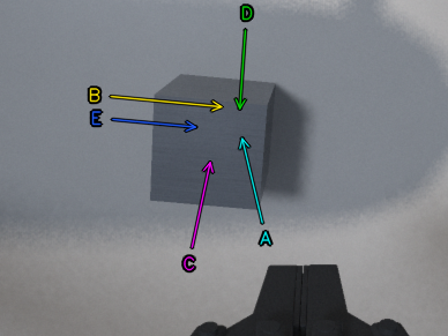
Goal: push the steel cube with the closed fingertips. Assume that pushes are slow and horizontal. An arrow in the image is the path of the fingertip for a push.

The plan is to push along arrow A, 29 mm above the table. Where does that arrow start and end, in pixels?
From (262, 222) to (242, 138)

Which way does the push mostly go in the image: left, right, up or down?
up

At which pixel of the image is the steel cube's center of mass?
(217, 137)

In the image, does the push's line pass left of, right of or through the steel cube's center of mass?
Right of it

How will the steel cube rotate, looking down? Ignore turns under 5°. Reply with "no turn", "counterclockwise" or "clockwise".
counterclockwise
